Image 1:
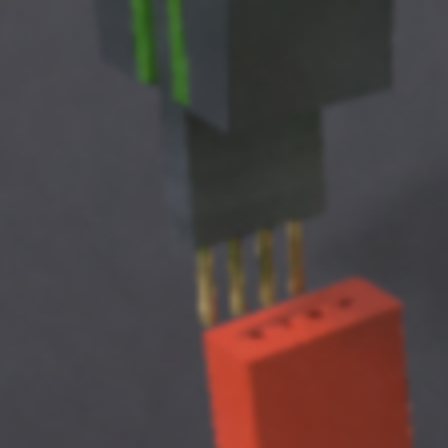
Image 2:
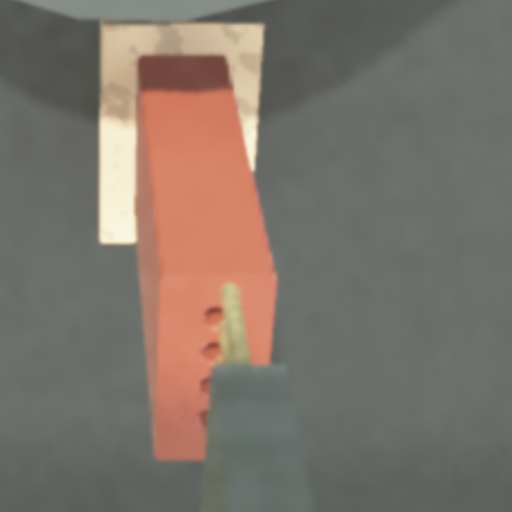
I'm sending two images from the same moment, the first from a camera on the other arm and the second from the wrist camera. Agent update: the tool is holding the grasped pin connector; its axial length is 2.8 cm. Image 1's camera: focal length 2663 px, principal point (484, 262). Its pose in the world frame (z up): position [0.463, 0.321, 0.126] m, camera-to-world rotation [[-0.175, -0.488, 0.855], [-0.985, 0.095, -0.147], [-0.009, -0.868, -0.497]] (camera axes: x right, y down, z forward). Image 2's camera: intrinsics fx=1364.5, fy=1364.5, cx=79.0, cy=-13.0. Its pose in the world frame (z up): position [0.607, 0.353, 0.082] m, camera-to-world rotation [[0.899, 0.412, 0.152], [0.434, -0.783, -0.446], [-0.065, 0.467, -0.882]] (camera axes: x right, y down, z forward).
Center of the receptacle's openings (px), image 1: (303, 318)
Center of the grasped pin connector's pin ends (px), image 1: (253, 307)
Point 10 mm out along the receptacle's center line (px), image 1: (291, 195)
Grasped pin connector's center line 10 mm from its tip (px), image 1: (246, 181)
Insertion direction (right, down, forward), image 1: [0.06, 0.90, 0.44]
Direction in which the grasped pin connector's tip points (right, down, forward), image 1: [0.02, 0.91, 0.41]
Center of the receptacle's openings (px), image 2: (213, 370)
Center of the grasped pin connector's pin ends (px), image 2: (225, 343)
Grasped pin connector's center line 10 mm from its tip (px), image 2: (248, 498)
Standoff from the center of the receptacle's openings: 2 mm
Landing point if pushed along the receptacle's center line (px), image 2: (221, 316)
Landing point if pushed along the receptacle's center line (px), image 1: (256, 333)
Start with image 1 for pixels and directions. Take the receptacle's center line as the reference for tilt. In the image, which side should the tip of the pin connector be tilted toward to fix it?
Right
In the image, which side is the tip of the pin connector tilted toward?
Left
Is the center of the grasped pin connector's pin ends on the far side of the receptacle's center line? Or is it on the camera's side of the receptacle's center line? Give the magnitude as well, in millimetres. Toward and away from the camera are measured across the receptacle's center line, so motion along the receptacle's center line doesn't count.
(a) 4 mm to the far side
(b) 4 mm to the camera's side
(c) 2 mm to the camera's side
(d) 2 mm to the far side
c
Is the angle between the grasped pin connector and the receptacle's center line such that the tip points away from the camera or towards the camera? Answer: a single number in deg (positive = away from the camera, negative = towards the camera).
-1.4
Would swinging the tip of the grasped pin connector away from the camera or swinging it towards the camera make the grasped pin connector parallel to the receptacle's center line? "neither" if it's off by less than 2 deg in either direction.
neither
